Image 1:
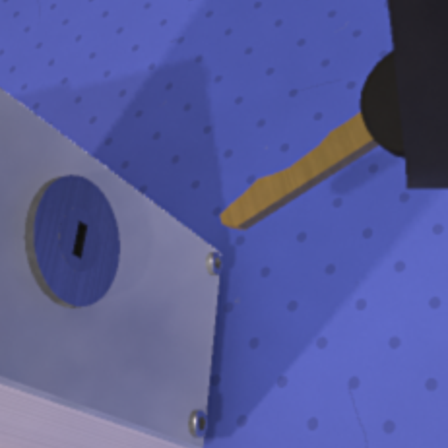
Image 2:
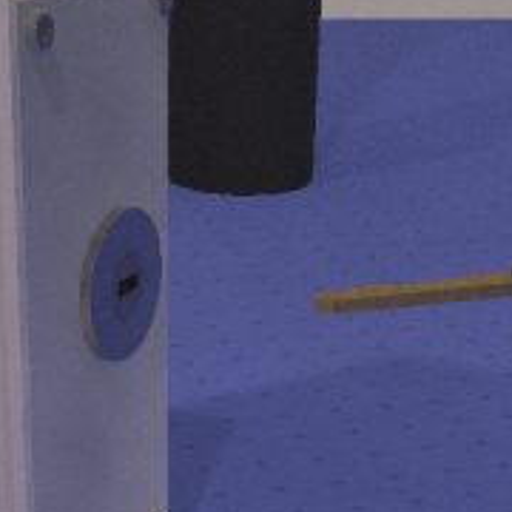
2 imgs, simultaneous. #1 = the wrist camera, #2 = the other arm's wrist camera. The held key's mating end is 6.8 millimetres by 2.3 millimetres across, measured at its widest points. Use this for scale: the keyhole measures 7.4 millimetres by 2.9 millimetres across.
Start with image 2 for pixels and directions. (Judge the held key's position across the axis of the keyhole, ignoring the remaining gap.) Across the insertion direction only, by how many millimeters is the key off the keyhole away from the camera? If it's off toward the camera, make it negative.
-4.1 mm
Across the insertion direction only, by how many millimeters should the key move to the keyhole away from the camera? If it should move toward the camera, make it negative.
+4.1 mm
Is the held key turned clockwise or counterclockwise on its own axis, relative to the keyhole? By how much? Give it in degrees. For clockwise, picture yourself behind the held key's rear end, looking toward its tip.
0°
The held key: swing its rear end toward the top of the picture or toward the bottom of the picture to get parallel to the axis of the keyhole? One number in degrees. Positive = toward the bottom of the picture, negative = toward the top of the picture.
15
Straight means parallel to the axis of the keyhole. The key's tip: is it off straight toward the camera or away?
Toward, by 15°.
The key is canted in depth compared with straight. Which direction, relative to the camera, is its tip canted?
Toward the camera
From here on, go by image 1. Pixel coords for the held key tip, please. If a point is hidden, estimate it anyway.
(224, 221)
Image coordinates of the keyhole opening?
(79, 239)
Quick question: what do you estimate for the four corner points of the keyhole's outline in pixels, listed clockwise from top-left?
(78, 220), (87, 225), (81, 259), (71, 254)
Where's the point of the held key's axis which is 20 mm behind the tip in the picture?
(312, 164)
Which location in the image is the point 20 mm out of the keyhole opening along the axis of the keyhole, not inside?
(164, 224)
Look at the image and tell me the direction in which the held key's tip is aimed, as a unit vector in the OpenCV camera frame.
[-0.81, 0.53, 0.25]
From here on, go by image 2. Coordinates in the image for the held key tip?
(314, 303)
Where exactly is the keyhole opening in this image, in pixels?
(127, 285)
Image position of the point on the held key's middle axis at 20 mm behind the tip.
(438, 290)
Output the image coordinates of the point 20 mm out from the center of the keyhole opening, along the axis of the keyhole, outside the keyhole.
(235, 302)
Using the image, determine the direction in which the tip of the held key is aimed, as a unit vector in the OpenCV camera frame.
[-0.99, 0.10, 0.05]
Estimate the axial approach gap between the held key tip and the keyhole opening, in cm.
3.54
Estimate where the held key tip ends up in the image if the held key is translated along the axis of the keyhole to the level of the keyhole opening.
(118, 272)
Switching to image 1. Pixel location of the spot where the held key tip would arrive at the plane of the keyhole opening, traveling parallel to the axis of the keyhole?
(66, 248)
